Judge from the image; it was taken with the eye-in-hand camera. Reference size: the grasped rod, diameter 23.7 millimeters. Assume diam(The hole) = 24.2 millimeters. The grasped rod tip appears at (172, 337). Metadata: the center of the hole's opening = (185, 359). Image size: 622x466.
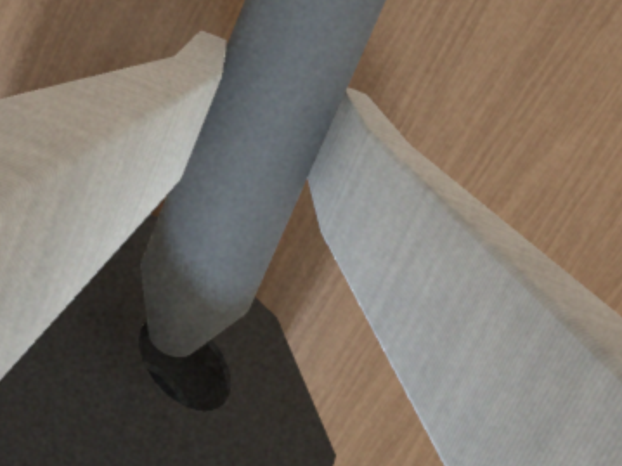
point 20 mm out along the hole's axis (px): (237, 293)
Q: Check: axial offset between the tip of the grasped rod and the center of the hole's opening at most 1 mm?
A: no
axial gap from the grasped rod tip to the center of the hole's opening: 8.0 mm
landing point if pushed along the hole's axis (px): (151, 364)
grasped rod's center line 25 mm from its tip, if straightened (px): (242, 247)
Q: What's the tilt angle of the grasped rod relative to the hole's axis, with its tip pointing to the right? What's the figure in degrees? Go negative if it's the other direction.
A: 13
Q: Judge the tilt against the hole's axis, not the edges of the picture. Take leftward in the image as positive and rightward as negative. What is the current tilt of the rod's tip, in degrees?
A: -13°
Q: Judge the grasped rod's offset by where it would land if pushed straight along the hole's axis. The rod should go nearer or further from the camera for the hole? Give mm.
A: Further, 9.1 mm.
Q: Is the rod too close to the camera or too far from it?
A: Too close
